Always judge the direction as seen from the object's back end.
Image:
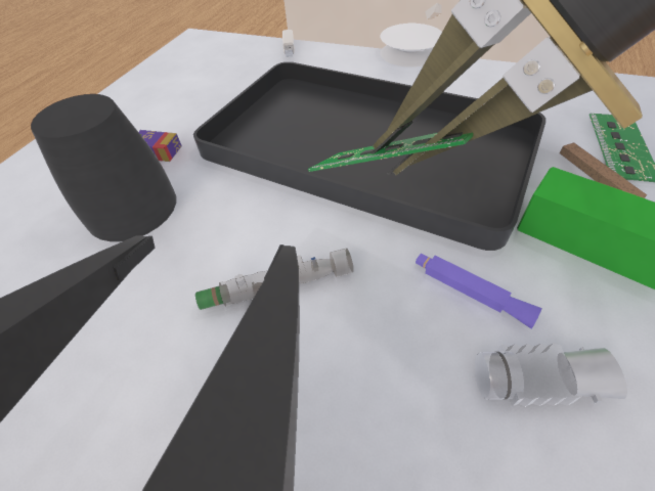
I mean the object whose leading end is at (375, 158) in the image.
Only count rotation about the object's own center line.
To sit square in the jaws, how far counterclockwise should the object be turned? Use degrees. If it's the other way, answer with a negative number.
-29
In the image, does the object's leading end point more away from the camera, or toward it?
toward
